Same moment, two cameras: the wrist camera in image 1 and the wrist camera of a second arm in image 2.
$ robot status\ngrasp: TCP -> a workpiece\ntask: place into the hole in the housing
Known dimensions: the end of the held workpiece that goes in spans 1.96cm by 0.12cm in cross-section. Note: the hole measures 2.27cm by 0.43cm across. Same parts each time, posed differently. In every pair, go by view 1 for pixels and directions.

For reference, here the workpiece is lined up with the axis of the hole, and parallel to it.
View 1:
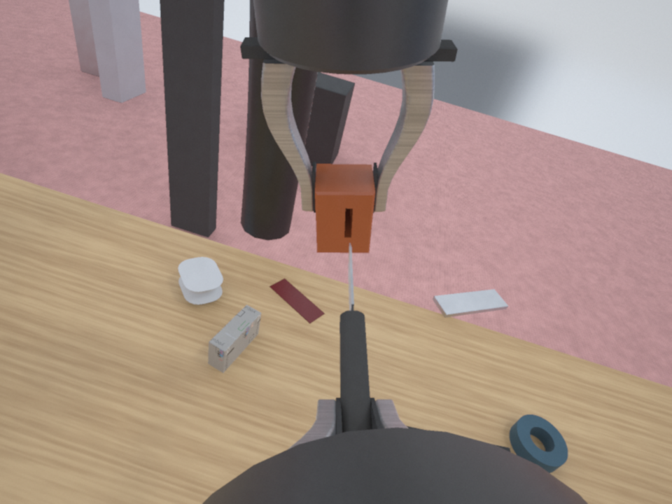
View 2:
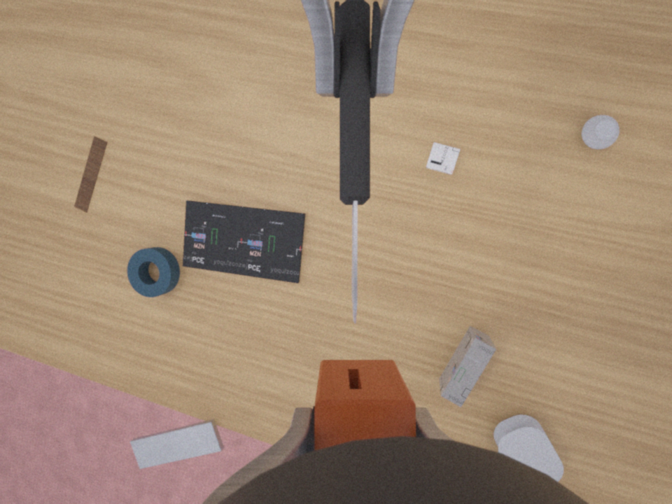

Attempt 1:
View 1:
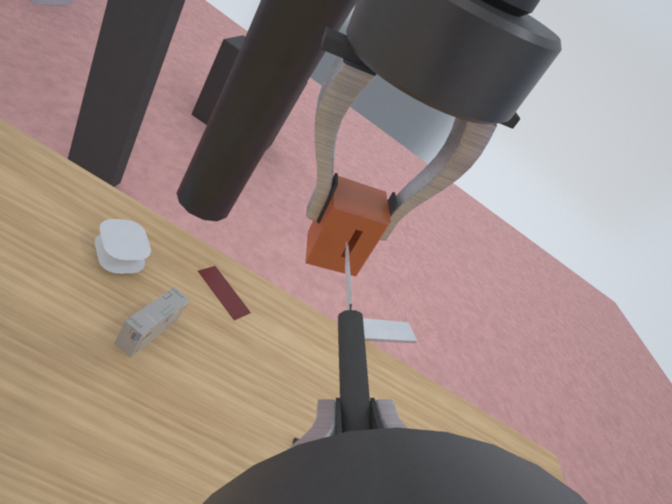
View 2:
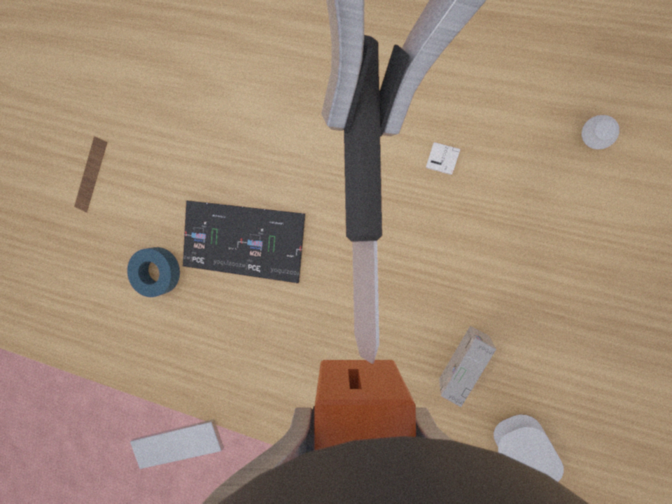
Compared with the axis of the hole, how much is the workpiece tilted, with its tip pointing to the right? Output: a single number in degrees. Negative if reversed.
-1

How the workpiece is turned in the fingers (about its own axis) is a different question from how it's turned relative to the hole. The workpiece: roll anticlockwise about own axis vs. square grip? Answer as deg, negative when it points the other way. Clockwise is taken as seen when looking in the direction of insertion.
0
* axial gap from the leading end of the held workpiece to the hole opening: 7.9 mm

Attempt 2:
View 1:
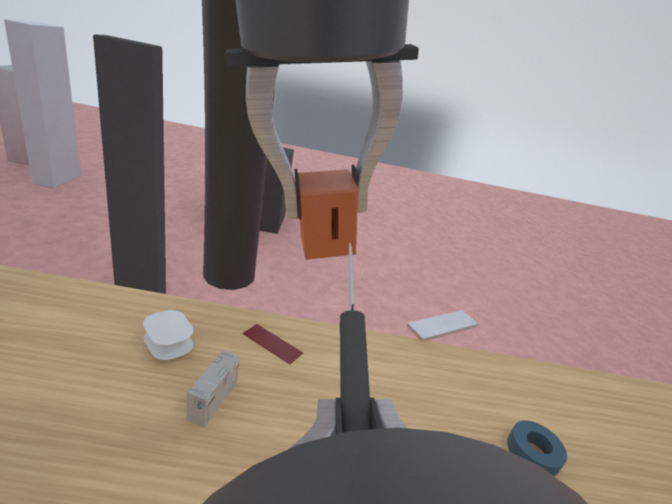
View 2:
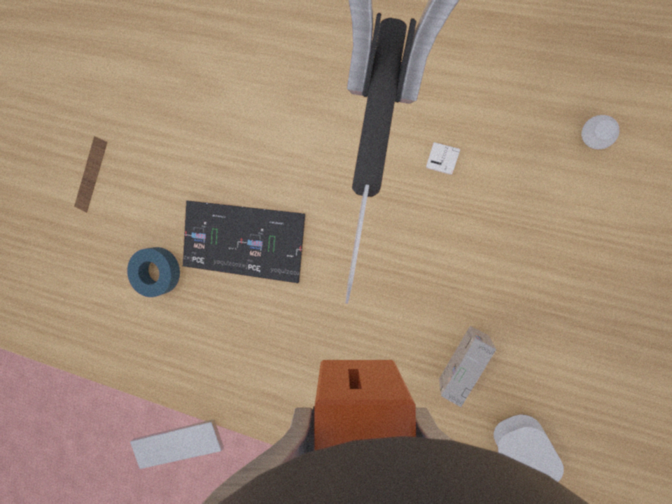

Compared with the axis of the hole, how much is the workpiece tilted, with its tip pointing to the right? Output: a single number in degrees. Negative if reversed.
12

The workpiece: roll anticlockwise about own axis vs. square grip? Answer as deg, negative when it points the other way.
0
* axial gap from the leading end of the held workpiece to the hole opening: 28.9 mm

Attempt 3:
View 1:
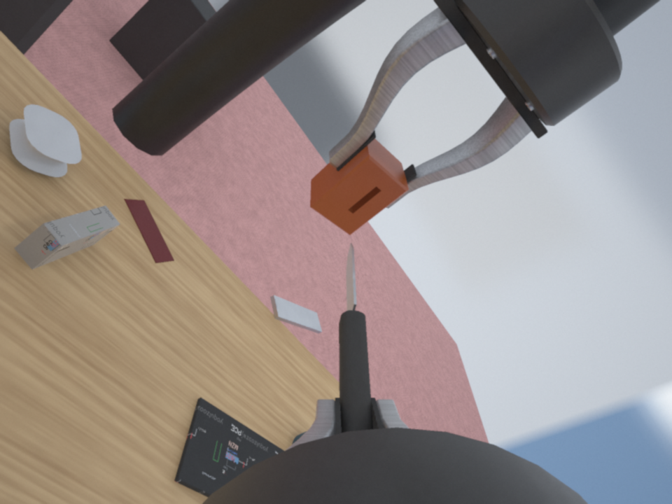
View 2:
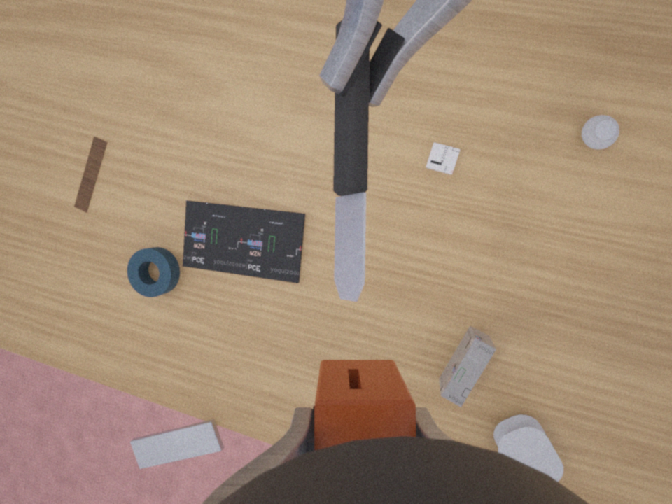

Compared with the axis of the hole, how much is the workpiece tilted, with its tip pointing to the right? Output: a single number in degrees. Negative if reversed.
1

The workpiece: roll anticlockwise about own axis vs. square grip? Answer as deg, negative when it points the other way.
-7
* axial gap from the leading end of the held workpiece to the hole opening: 27.9 mm
